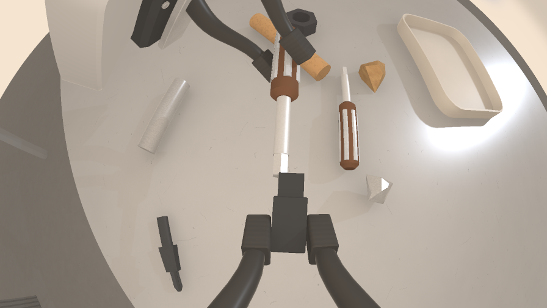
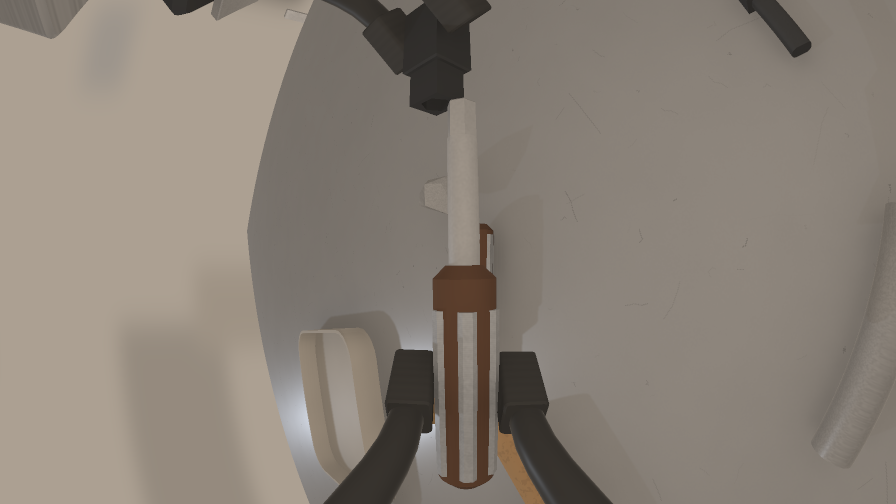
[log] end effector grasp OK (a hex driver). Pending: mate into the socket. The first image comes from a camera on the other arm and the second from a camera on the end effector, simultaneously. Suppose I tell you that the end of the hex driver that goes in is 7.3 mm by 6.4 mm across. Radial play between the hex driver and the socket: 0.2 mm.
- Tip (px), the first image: (279, 176)
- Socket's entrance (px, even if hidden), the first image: (291, 175)
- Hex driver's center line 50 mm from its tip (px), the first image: (284, 85)
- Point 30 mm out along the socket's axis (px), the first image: (293, 114)
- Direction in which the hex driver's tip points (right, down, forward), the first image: [-0.06, 0.95, -0.29]
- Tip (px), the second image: (461, 103)
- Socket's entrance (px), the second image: (436, 104)
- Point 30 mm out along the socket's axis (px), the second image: (437, 220)
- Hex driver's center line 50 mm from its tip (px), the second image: (464, 305)
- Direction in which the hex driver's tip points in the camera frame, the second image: [-0.02, -1.00, 0.00]
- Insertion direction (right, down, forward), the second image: [-0.02, -1.00, 0.00]
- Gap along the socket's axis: 0 mm
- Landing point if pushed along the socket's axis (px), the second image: (461, 102)
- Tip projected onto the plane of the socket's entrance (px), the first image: (279, 177)
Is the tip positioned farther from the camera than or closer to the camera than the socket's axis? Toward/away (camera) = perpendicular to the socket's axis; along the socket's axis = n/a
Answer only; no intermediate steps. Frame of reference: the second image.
Closer
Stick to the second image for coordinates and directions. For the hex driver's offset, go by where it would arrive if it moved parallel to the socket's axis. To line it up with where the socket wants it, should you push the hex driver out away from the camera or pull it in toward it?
Push out
